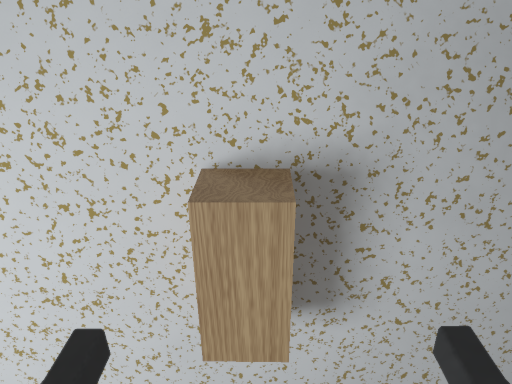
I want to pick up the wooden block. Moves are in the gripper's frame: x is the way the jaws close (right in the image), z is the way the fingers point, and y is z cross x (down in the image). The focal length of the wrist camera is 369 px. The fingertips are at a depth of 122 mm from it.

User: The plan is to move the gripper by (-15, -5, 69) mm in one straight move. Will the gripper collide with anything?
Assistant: No.

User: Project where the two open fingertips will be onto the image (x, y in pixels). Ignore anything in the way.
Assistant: (128, 224) and (346, 220)

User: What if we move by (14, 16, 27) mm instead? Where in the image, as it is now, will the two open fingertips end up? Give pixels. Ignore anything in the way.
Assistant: (174, 318) and (435, 316)

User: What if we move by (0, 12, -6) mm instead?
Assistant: (108, 381) and (436, 380)

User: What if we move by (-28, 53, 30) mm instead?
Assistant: (96, 373) and (326, 372)

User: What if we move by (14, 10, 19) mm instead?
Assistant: (166, 321) and (446, 319)

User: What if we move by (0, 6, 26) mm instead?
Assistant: (135, 301) and (404, 298)

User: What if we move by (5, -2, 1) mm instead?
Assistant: (122, 333) and (449, 331)

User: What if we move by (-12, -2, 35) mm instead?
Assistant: (111, 271) and (371, 268)
